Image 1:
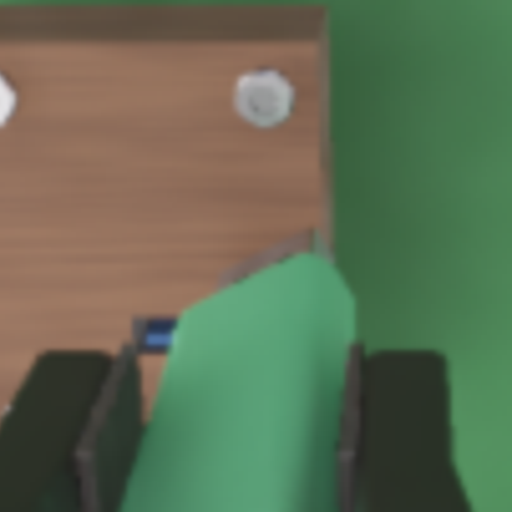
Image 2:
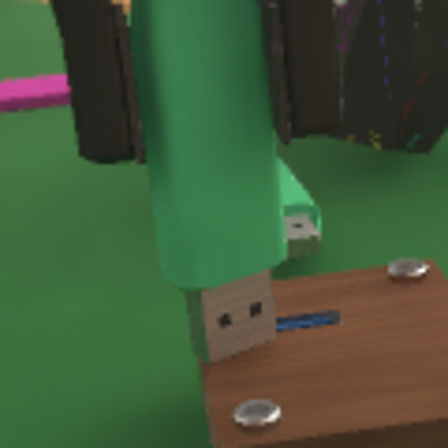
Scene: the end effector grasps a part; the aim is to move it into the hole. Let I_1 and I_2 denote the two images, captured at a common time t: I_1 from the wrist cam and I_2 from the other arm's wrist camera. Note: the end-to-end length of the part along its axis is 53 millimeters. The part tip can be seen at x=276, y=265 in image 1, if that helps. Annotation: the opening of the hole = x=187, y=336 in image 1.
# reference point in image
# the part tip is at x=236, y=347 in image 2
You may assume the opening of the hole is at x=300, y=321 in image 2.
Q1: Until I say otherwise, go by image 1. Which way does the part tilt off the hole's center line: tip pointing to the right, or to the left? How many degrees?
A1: Left, 1°
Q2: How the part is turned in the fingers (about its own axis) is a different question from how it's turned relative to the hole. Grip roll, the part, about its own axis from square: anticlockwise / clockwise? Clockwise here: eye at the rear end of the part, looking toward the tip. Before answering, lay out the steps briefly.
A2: Across its tip, its midline runs from x=229, y=288 to x=324, y=241
Square in the fingers, that would run from x=221, y=265 to x=332, y=264
So it's rolled about 28° anticlockwise
Answer: Anticlockwise
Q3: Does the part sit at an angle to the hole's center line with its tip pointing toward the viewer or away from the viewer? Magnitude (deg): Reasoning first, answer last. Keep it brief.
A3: If it were straight, the part would be seen about 24° from end-on
It's seen about 27° from end-on
Its rear end leans 27 - 24 = 3° away from the viewer, so its tip points toward the viewer
Answer: Toward, 3°
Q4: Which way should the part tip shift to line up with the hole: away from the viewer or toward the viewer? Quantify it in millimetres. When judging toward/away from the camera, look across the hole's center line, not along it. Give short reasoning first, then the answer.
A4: Image 1: tip at x=276, y=265, hole at x=187, y=336
Image 2: tip at x=236, y=347, hole at x=300, y=321
Let g be the gap along the axis, d the offset away from image 1's camera, and s the offset to the right in image 1
s ≈ 7.2 mm
In image 1 it looks -10.4 mm out along the axis: 0.46 g + 0.89 d - 0.04 s = -10.4
In image 2 it looks -2.9 mm out along the axis: 0.9 g + 0.43 d + 0.08 s = -2.9
Solving: g = 2.1 mm, d = -12.4 mm
Answer: Away, 12.4 mm
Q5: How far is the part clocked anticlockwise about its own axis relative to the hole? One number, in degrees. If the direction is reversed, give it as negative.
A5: 28
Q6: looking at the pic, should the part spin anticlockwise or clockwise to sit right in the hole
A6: clockwise
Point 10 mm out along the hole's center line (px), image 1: x=173, y=377
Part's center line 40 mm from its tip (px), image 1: x=236, y=479
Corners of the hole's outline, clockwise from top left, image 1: x=130, y=317, x=241, y=317, x=243, y=355, x=134, y=355
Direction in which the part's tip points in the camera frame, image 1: [-0.01, -0.45, 0.89]
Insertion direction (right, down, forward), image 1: [0.00, -0.40, 0.92]
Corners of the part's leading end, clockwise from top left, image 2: x=192, y=356, x=261, y=330, x=279, y=339, x=209, y=365
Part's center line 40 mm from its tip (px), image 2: x=201, y=75
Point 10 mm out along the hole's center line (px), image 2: x=294, y=260
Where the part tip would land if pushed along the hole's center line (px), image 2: x=237, y=360
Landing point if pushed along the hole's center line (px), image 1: x=278, y=258
